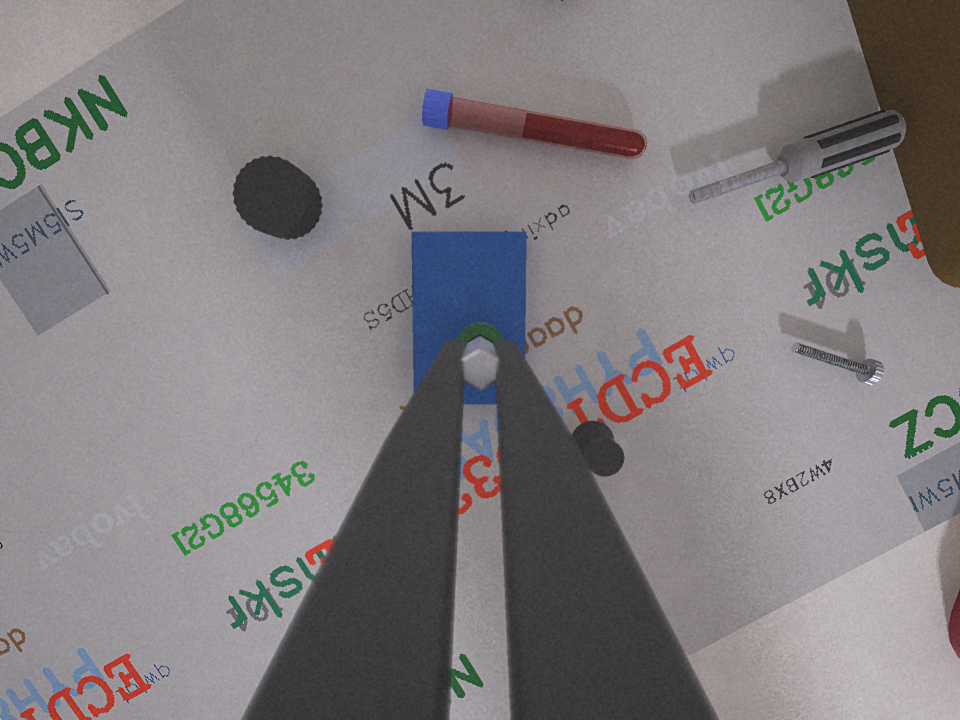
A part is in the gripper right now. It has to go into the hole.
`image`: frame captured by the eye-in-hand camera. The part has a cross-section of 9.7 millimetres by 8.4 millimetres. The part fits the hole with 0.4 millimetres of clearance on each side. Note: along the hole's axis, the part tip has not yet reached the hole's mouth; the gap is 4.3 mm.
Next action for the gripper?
It's lined up and straight, so guide it straight in.
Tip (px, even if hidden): (480, 350)
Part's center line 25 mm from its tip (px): (480, 357)
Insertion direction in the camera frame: [0.01, -0.10, 0.99]
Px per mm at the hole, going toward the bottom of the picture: 2.9
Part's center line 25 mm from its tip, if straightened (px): (479, 357)
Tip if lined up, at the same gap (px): (479, 350)
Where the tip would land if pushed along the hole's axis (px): (480, 349)
